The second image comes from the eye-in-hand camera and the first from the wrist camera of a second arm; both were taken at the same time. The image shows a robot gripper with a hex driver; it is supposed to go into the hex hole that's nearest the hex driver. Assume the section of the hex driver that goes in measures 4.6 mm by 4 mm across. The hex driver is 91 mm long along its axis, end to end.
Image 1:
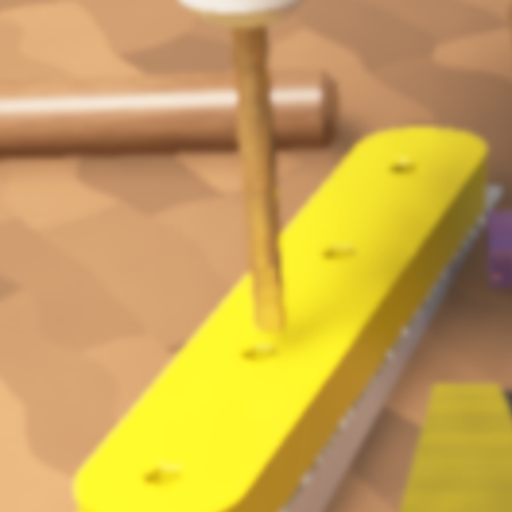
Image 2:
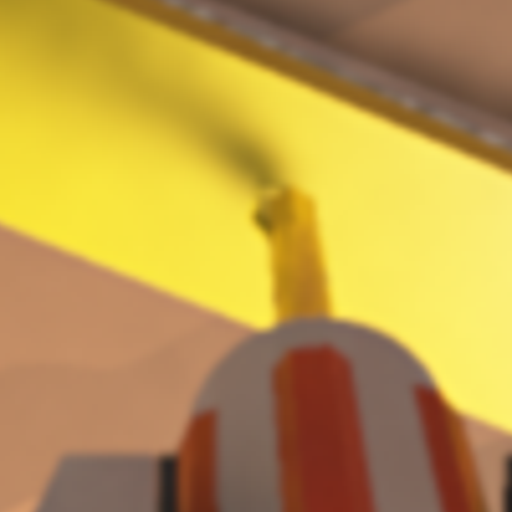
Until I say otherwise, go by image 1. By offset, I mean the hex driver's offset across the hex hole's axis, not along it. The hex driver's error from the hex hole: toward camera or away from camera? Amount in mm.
Toward camera, 1 mm.
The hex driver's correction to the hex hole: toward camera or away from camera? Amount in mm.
Away from camera, 1 mm.
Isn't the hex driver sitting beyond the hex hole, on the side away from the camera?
No
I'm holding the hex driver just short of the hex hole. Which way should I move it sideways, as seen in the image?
Left.
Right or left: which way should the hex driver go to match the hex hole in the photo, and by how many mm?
Left, 2 mm
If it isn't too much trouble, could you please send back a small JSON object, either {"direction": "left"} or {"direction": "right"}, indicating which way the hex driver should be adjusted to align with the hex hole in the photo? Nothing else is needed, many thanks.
{"direction": "left"}
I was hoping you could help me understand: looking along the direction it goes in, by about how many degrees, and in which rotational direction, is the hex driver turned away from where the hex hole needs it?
23° counterclockwise
